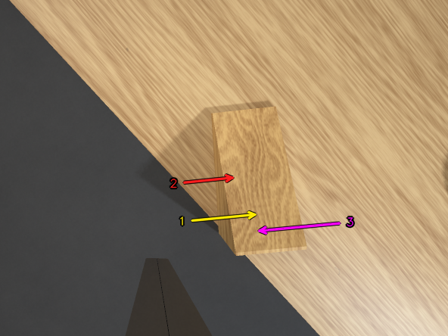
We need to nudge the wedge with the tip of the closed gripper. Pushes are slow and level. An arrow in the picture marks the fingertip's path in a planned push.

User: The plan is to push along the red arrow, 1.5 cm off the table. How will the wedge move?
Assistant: It slides, and turns clockwise by about 10° (seen from above).

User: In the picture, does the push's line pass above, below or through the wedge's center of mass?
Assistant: Above it

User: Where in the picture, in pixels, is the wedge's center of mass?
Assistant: (253, 193)

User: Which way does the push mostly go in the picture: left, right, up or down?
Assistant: right
